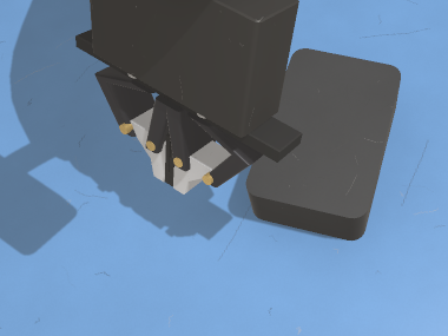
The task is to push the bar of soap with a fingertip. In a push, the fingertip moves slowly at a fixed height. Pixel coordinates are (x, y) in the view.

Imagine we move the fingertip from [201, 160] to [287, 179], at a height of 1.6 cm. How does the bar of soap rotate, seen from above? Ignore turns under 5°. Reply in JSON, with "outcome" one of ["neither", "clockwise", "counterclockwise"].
{"outcome": "counterclockwise"}
